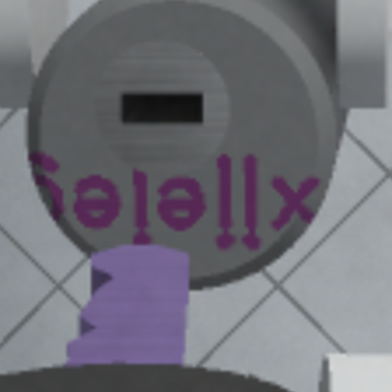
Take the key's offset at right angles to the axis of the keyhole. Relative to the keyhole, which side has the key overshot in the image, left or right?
Right

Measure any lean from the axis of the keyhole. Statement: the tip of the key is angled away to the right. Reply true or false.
false

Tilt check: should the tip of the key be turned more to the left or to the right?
right

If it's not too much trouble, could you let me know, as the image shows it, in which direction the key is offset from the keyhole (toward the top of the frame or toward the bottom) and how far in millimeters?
Toward the bottom of the frame, 1.7 mm

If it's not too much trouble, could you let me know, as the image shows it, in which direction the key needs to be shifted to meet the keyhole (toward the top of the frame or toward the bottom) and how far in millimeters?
Toward the top of the frame, 1.7 mm

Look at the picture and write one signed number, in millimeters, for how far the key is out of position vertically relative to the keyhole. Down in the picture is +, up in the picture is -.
+1.7 mm
